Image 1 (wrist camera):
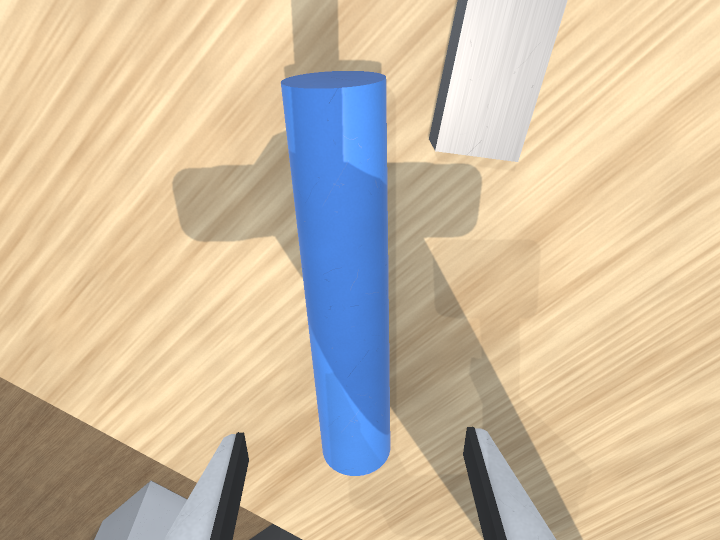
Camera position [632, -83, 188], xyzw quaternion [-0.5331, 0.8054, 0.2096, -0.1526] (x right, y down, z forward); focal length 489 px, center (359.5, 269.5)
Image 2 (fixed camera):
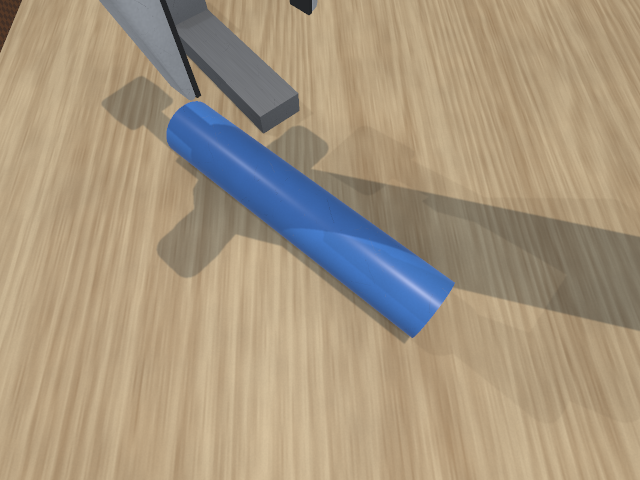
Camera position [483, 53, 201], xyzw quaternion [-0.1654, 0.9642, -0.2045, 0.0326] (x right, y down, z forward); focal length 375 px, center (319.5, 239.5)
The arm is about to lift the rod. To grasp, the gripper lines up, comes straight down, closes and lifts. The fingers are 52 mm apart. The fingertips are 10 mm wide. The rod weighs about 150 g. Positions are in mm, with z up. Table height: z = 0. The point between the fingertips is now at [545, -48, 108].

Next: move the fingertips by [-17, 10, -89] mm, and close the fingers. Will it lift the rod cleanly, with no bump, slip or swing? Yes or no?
Yes

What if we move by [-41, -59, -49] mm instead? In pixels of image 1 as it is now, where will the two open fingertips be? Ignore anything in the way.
[484, 356] and [634, 353]

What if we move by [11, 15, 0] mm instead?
[167, 432] and [390, 427]

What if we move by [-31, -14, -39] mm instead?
[352, 396] and [508, 393]

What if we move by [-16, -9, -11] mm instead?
[311, 440] and [503, 436]

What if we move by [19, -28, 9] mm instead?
[318, 379] and [584, 373]

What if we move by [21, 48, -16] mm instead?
[58, 396] and [255, 392]

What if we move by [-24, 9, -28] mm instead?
[275, 428] and [440, 425]
